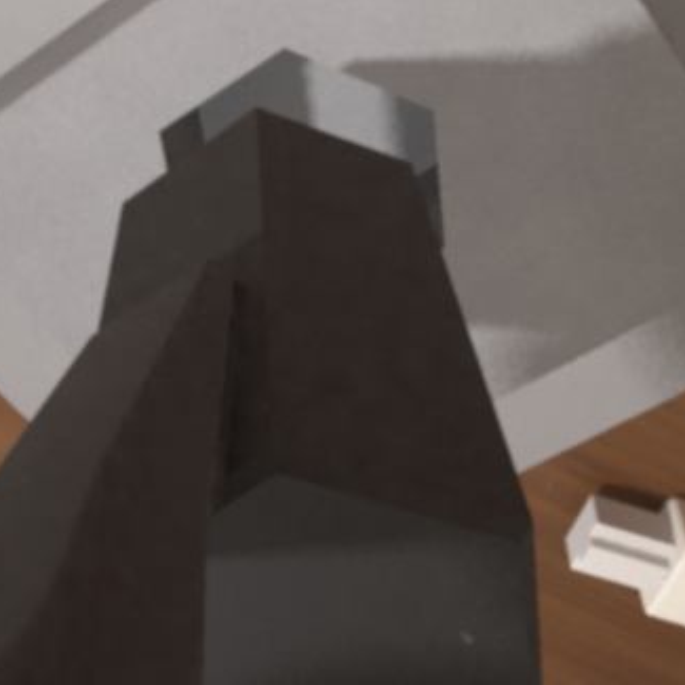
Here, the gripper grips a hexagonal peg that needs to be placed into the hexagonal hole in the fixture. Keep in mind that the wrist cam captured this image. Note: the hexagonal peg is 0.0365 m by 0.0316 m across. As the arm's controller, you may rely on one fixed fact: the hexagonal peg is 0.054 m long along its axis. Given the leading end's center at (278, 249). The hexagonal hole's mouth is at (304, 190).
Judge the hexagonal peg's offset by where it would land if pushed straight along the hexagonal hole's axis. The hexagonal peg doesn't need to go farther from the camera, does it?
No, it doesn't.
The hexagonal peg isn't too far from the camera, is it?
Yes, it is.
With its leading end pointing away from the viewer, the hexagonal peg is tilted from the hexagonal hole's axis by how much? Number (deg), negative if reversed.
4
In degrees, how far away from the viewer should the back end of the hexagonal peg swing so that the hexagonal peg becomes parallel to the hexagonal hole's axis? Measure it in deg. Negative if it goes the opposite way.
4
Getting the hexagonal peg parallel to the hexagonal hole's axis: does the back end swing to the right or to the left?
left
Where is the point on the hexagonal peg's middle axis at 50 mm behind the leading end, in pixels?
(306, 627)
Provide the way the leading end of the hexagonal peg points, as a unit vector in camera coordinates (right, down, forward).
[-0.08, -0.36, 0.93]
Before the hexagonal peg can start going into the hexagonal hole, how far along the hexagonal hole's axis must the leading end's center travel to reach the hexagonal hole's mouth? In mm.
11.8 mm
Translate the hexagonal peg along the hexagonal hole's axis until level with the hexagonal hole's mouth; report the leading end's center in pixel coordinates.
(287, 195)
